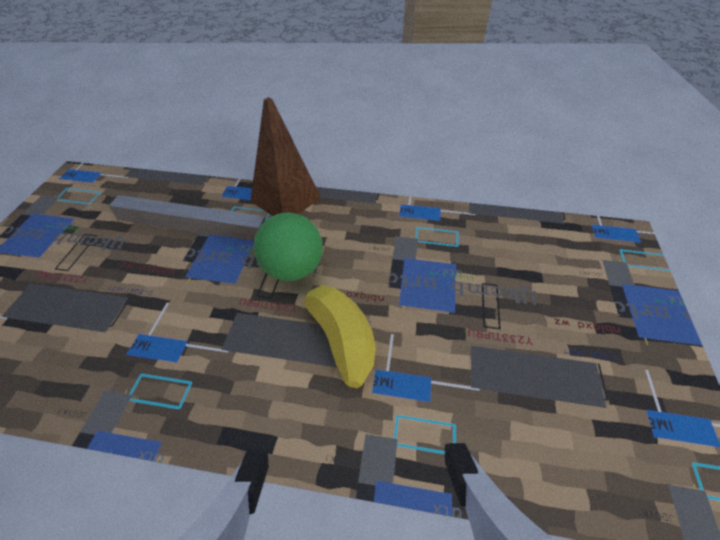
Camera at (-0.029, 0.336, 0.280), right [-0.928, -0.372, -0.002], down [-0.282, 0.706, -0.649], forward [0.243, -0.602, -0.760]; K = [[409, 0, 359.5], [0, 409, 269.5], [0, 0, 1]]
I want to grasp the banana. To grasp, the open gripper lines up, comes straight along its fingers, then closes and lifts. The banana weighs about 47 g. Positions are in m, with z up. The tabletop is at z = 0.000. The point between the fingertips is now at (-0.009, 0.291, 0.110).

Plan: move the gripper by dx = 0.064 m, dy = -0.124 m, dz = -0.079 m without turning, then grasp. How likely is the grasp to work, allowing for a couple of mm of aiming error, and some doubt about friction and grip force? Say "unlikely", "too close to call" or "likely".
unlikely

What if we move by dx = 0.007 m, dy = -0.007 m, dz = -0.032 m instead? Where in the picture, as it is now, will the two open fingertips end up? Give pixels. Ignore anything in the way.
(275, 457) and (422, 452)

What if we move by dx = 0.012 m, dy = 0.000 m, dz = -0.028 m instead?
(255, 466) and (407, 461)

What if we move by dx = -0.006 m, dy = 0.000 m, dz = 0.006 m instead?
(280, 460) and (463, 454)

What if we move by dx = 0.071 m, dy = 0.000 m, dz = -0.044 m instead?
(161, 429) and (296, 424)

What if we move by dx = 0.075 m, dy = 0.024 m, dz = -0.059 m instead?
(136, 481) and (272, 477)

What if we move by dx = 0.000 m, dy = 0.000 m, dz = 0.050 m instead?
(239, 408) and (469, 401)
